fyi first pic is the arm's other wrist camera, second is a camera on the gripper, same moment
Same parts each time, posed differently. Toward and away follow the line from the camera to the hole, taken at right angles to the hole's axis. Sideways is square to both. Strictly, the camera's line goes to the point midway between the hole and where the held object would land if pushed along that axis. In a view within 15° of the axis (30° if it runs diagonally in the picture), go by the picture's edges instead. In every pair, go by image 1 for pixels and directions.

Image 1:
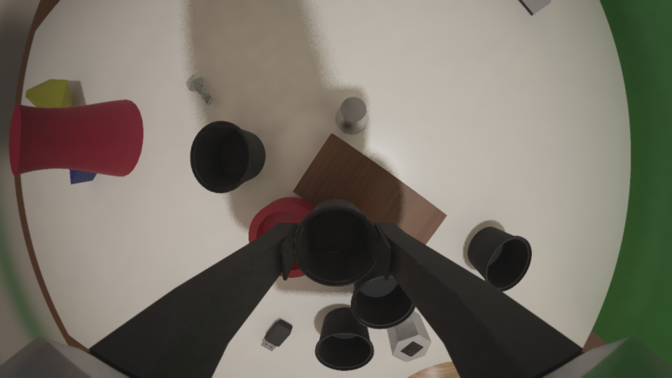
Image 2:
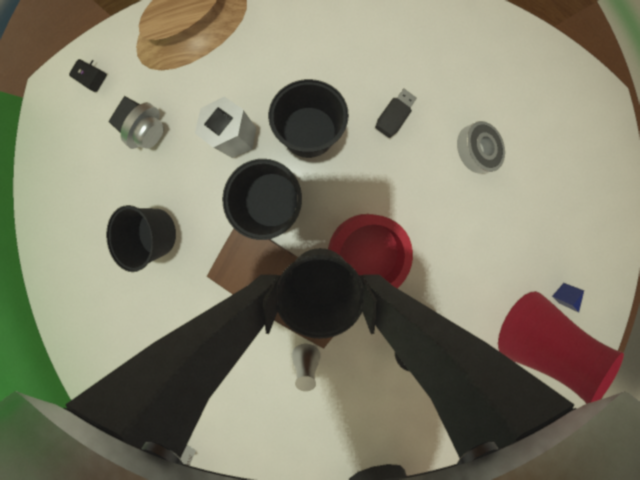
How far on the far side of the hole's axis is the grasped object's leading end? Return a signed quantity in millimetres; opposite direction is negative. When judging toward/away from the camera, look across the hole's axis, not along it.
-23.2
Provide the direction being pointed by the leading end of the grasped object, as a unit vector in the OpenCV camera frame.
[0.00, -0.14, 0.99]
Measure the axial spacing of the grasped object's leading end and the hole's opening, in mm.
0.9 mm

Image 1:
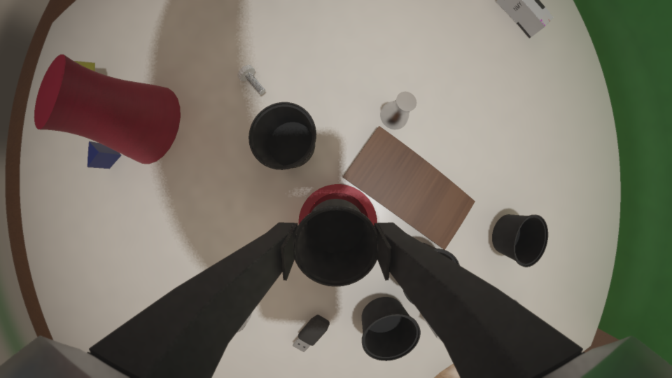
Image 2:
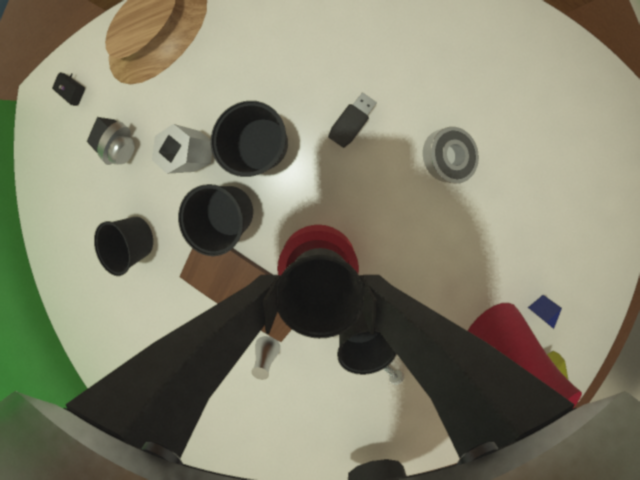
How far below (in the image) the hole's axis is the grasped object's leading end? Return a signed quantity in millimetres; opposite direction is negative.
0.4
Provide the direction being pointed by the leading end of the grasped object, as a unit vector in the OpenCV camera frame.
[0.00, -0.14, 0.99]
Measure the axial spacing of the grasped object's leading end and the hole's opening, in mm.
11.5 mm

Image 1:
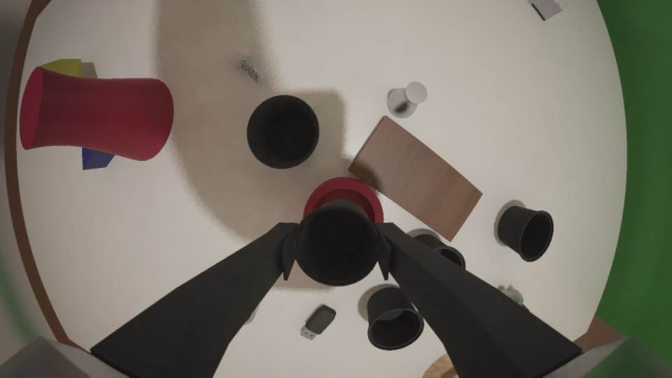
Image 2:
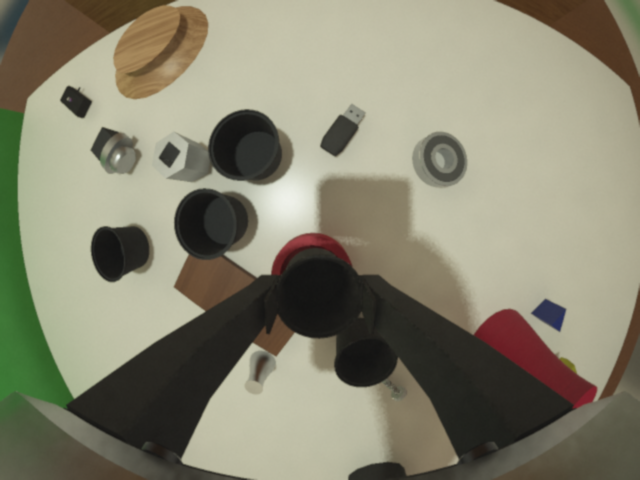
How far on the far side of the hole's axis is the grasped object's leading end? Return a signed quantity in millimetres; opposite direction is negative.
2.2
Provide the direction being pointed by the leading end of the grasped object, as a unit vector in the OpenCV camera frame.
[0.09, -0.14, 0.99]
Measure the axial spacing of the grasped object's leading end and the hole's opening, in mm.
8.4 mm
